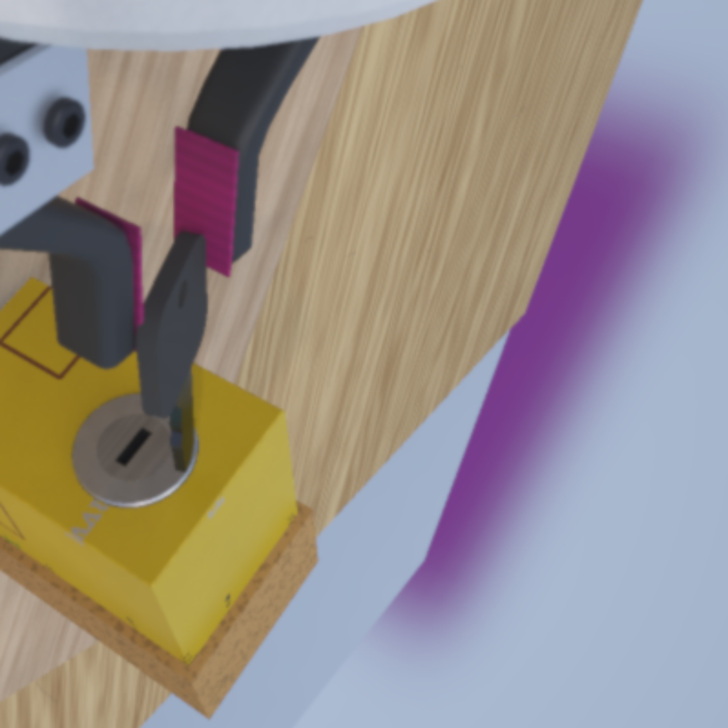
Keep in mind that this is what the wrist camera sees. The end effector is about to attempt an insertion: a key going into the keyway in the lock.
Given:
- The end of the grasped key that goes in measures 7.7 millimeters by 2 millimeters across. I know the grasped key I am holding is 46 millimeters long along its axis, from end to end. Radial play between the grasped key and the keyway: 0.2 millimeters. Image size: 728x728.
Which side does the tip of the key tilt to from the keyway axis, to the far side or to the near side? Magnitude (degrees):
Near side, 6.2°
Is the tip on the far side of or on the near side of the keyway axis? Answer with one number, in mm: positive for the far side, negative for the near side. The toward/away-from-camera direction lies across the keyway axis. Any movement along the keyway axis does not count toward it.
-9.1
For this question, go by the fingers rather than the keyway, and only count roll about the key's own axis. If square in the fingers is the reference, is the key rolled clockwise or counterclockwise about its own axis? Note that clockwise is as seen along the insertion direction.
Counterclockwise
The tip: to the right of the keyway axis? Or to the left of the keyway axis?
Right
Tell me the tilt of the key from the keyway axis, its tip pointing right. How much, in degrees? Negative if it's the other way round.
-8.7
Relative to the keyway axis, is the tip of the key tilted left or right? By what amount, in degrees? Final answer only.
Left, 8.7°
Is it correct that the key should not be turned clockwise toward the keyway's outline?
No
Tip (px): (182, 466)
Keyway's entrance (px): (133, 446)
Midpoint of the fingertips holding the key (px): (159, 299)
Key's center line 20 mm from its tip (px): (178, 391)
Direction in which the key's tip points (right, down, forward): [0.05, 0.65, 0.76]
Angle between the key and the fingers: 3.9°
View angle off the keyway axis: 30.9°
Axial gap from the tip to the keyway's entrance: 3.5 mm
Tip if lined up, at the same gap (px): (130, 437)
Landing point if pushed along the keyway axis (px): (185, 475)
